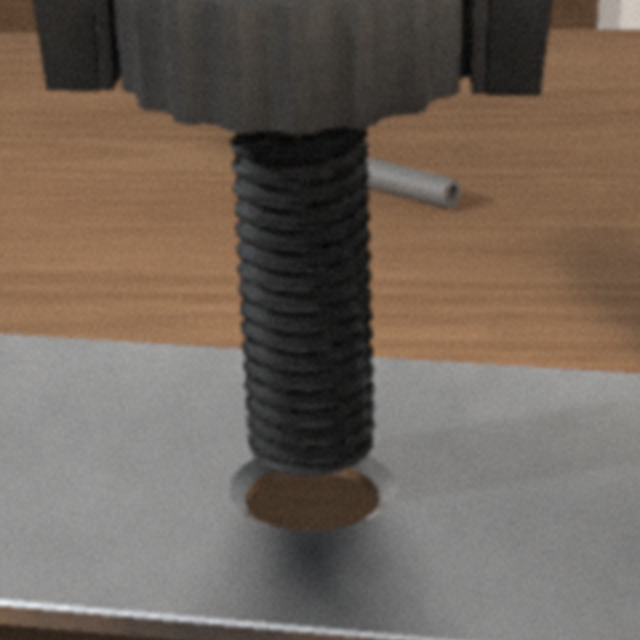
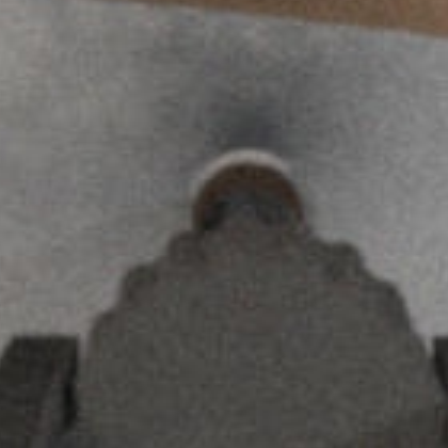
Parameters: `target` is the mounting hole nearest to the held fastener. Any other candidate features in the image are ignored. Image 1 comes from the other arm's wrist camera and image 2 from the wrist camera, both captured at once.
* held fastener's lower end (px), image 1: x=311, y=445
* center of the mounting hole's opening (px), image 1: x=312, y=486
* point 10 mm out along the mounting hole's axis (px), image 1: x=310, y=415
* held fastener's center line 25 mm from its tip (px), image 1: x=304, y=261
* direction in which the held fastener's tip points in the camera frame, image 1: [0.03, 0.86, 0.52]
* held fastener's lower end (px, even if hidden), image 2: x=248, y=241
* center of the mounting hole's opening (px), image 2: x=248, y=220
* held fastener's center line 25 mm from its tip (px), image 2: x=251, y=310
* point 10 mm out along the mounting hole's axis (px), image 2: x=248, y=245
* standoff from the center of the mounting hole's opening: 5 mm
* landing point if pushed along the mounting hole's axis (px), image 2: x=248, y=228
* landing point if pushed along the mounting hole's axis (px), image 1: x=312, y=481

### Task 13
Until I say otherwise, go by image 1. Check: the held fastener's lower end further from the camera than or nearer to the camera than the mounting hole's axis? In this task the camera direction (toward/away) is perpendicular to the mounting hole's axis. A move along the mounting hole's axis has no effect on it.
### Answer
further

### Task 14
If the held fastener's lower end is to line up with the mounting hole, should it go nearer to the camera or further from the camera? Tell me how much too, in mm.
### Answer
1 mm nearer

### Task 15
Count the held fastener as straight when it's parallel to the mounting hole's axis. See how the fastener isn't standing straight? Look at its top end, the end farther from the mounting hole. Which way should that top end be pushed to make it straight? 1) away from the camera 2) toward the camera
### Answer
1

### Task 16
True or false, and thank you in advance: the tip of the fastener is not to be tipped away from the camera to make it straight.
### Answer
True

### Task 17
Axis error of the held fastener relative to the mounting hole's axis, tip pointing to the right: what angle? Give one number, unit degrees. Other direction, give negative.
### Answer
1

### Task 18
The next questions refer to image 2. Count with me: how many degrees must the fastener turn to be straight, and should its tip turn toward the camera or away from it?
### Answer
2 degrees, toward the camera.

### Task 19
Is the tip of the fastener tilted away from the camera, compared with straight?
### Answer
Yes
